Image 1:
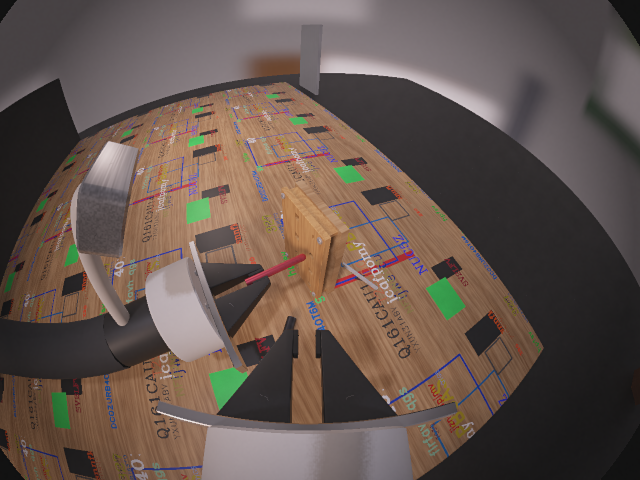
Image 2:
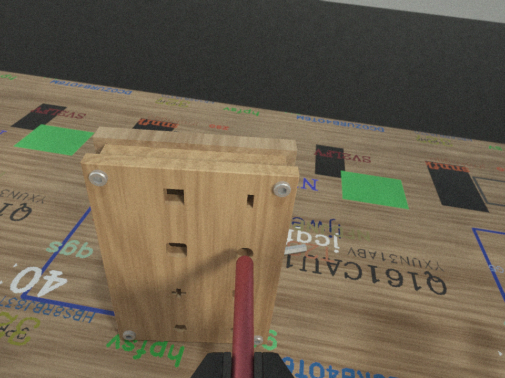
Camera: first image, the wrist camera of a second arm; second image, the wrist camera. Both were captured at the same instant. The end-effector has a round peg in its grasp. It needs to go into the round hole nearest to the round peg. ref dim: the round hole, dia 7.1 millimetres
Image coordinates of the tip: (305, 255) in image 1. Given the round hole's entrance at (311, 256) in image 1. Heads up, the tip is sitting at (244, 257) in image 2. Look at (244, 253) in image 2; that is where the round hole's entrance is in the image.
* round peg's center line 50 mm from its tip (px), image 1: (256, 278)
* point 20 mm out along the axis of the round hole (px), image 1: (293, 264)
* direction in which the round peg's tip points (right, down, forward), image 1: [0.85, -0.37, 0.37]
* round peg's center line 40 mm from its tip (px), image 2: (242, 355)
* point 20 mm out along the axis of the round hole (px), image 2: (244, 293)
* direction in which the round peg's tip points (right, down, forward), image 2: [0.00, -0.61, 0.79]
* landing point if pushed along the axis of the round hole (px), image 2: (244, 245)
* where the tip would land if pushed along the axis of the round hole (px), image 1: (311, 252)
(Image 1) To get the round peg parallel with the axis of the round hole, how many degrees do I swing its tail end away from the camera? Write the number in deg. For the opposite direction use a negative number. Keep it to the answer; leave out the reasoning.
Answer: 0
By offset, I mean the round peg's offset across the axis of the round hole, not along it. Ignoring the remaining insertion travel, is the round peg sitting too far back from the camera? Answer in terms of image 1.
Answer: No.
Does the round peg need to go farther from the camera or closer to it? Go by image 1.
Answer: Farther from the camera, by 3.8 mm.
